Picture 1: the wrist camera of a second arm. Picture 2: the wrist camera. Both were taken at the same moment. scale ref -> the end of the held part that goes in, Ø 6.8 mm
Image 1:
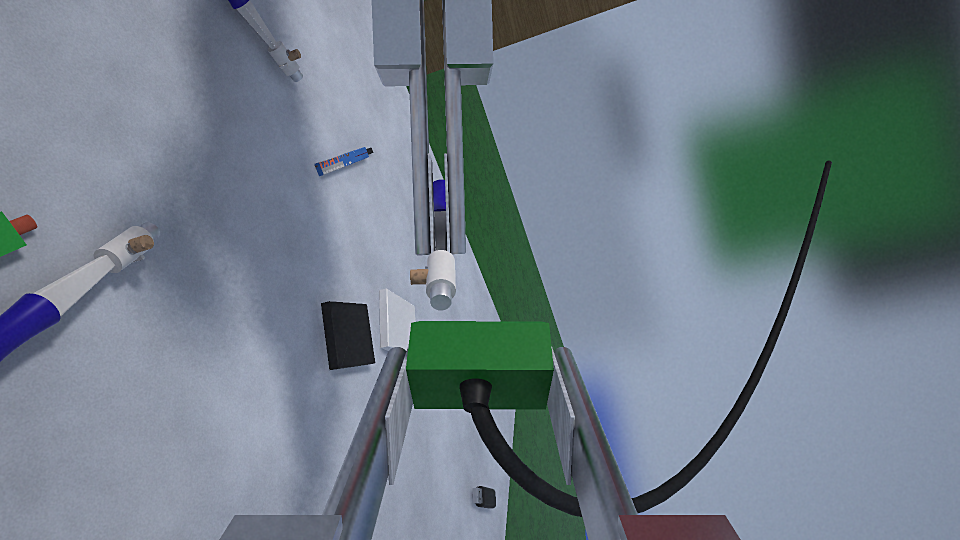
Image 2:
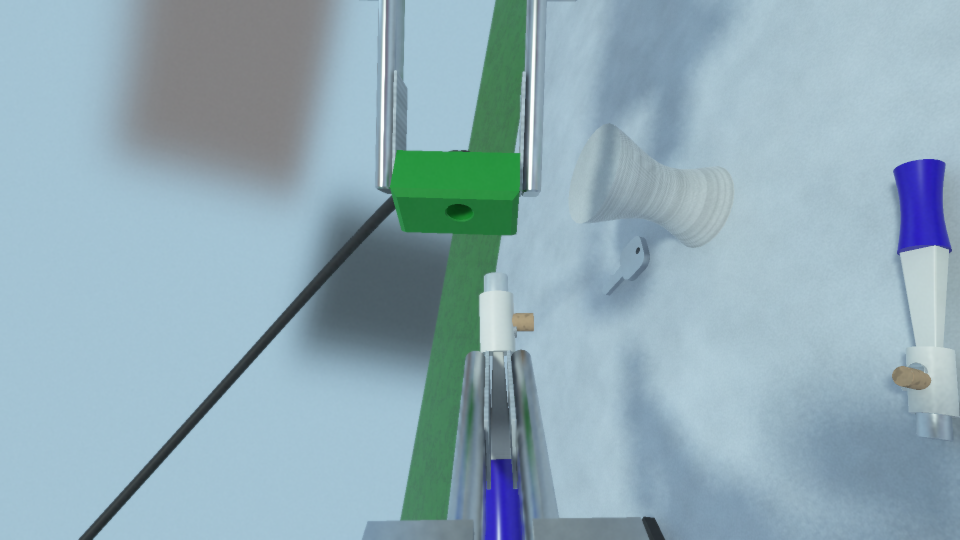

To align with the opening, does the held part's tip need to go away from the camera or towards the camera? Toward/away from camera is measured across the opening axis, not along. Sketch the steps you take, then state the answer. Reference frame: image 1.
Image 1: tip at (440, 302), opening at (476, 335)
Image 2: tip at (495, 275), opening at (459, 213)
Let g be the gap along the axis, d the offset away from image 1's camera, and s the offset to the right in image 1
s ≈ -10.9 mm
In image 1 it looks 10.0 mm out along the axis: 0.83 g - 0.56 d - 0.03 s = 10.0
In image 2 it looks 16.8 mm out along the axis: 0.8 g + 0.59 d + 0.1 s = 16.8
Solving: g = 16.8 mm, d = 7.6 mm
=> towards
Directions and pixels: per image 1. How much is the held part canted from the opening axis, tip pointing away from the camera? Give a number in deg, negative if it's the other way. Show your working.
Tip at (440, 302)
50 mm back along its center line: (441, 220)
If it were straight, that would be at (448, 197)
The difference has a component of 20.7 px away from the camera
At about 1.96 px/mm, that's 20.7 / 1.96 = 10.6 mm
Its tail end leans asin(10.6 / 50) = 12° that way, so its tip points towards the camera
=> -12
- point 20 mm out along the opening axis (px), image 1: (477, 280)
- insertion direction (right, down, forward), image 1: [-0.01, 0.75, -0.66]
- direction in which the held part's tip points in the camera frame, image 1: [0.06, 0.59, -0.80]
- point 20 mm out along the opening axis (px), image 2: (454, 272)
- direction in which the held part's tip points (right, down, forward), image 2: [-0.02, -0.95, 0.32]
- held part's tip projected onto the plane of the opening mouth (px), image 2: (497, 227)
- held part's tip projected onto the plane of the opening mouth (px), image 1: (437, 348)
